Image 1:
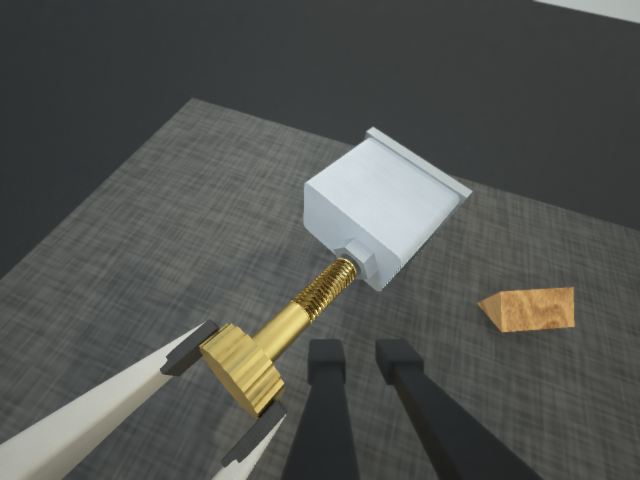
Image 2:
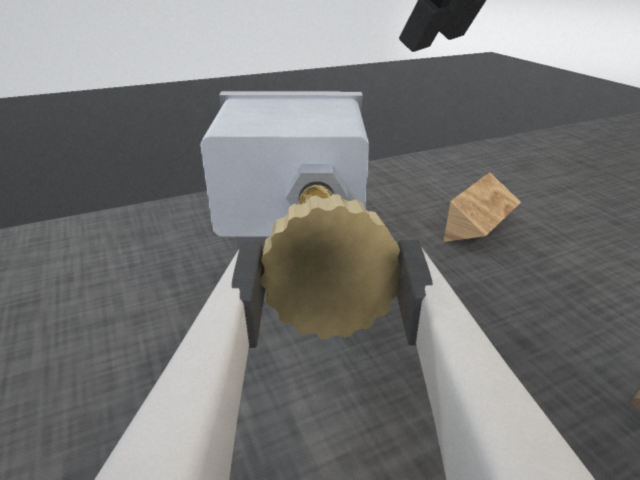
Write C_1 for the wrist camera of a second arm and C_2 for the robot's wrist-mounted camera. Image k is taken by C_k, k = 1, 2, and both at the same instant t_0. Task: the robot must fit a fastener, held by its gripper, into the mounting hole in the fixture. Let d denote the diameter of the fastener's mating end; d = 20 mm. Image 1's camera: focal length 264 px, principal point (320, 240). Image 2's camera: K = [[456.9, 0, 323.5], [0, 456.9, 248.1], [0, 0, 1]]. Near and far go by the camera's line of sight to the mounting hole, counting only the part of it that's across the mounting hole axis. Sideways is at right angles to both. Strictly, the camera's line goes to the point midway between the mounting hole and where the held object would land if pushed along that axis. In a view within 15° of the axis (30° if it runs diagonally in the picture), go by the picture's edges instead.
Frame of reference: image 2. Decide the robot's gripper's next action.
Swing the fastener's tail end 3° to the left and 14° further from the camera, pivoting on its tip. Then push it straight in.
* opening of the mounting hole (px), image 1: (350, 264)
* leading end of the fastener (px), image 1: (346, 268)
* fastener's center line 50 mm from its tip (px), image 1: (301, 311)
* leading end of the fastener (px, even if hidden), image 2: (317, 202)
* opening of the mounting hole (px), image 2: (317, 198)
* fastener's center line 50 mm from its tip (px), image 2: (322, 227)
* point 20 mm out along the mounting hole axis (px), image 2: (317, 215)
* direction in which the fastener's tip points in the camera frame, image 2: [-0.06, -0.33, 0.94]
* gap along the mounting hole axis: 0.0048 m
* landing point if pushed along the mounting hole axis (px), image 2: (317, 198)
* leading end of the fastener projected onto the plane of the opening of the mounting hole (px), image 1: (350, 264)
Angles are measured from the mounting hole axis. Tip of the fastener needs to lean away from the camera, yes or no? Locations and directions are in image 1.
No
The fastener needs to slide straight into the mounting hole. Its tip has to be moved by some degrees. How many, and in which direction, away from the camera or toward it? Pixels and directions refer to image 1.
14 degrees, toward the camera.
